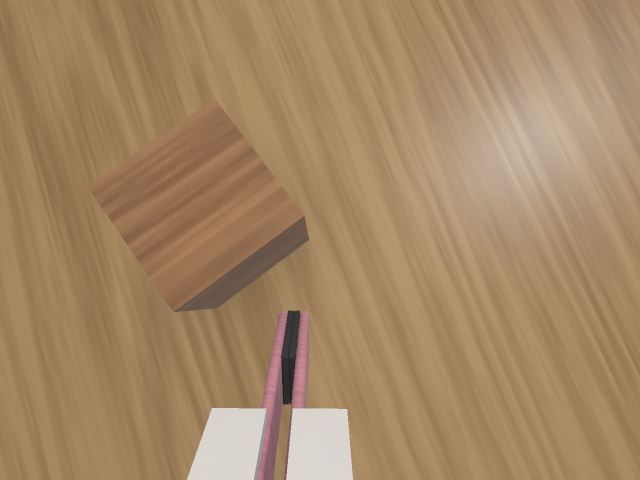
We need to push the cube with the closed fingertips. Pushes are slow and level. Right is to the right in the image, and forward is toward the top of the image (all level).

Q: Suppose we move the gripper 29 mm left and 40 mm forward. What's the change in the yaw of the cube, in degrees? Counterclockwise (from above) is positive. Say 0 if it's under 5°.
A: 0

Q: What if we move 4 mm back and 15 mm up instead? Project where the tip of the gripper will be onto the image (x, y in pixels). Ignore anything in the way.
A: (291, 346)

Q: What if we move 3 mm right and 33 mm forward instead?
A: (303, 246)

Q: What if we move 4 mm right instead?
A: (304, 332)

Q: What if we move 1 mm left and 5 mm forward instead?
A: (291, 318)

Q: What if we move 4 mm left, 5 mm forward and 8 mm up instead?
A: (281, 320)

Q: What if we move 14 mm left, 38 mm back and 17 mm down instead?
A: (262, 423)
